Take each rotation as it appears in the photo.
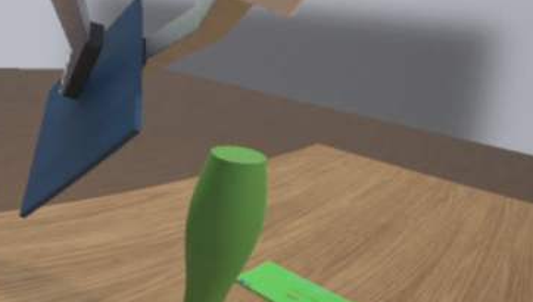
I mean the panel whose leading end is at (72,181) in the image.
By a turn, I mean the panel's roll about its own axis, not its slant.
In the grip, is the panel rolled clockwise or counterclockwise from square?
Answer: Clockwise
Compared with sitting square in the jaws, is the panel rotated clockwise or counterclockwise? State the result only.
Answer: Clockwise
